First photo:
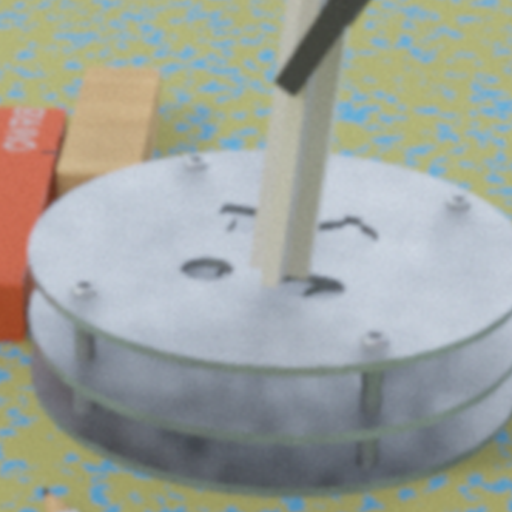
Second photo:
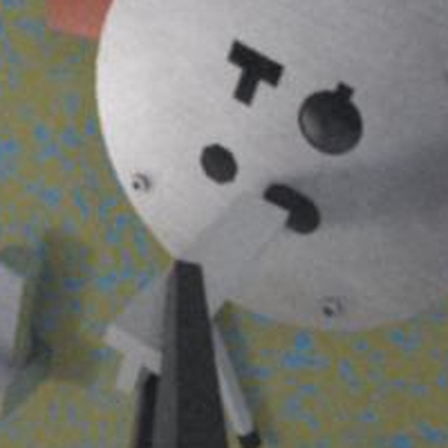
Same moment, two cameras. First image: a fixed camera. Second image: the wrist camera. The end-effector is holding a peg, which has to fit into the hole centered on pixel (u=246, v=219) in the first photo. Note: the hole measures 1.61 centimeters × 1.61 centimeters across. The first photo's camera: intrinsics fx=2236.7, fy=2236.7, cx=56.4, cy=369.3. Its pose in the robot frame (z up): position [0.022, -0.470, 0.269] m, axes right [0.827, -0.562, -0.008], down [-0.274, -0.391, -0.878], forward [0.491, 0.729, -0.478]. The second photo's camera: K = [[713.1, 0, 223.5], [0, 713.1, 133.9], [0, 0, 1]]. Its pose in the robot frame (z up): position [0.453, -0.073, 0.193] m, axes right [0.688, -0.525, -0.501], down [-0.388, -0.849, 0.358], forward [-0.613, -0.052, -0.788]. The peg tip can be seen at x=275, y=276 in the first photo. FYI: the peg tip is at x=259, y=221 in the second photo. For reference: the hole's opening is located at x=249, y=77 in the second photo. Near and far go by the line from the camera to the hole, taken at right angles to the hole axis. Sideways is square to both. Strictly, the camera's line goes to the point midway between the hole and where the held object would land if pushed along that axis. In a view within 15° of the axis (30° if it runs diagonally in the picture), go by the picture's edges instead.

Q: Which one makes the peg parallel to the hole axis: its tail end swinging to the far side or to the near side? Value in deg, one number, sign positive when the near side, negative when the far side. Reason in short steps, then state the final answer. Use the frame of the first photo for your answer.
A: If it were straight, the peg would be seen about 64° from end-on
It's seen about 68° from end-on
Its tail end leans 68 - 64 = 4° to the far side, so its tip points to the near side
Answer: 4
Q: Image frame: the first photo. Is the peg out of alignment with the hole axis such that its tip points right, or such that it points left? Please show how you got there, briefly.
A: Tip at x=275, y=276
50 mm back along its center line: x=306, y=71
If it were straight, that would be at x=284, y=74
The difference has a component of 21.8 px right
At about 4.5 px/mm, that's 21.8 / 4.5 = 4.8 mm
Its tail end leans asin(4.8 / 50) = 6° that way, so its tip points left
Answer: Left
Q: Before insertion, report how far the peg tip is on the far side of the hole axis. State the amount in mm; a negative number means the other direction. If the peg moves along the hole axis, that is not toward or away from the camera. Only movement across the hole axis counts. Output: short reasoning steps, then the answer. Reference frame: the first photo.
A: The first photo: tip at x=275, y=276, hole at x=246, y=219
The second photo: tip at x=259, y=221, hole at x=249, y=77
Let g be the gap along the axis, d the offset away from the first photo's camera, and s the offset to the right in the first photo
s ≈ 7.6 mm
In the first photo it looks -13.0 mm out along the axis: 0.91 g + 0.42 d = -13.0
In the second photo it looks 19.1 mm out along the axis: 0.56 g - 0.54 d - 0.64 s = 19.1
Solving: g = 4.2 mm, d = -40.0 mm
Answer: -40.0
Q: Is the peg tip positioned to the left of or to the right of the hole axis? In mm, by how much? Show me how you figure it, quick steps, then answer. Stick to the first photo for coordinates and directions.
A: Tip at x=275, y=276, hole at x=246, y=219
Gap along the axis ≈ 4.3 mm
Pushed straight in, it lands at x=274, y=292
Its miss has a component of 31.6 px right
Scale that way ≈ 4.14 px/mm
Offset = 31.6 / 4.14 = 7.6 mm
Answer: 7.6 mm right
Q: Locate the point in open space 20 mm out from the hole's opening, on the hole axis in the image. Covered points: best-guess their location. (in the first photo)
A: x=248, y=146
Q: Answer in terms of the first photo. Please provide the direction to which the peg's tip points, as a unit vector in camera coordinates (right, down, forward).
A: [-0.10, 0.90, 0.42]
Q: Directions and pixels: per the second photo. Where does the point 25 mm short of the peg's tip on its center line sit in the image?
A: x=222, y=262
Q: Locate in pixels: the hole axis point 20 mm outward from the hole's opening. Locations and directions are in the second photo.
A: x=211, y=101
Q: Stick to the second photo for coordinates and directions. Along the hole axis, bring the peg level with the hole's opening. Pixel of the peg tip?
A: x=266, y=214
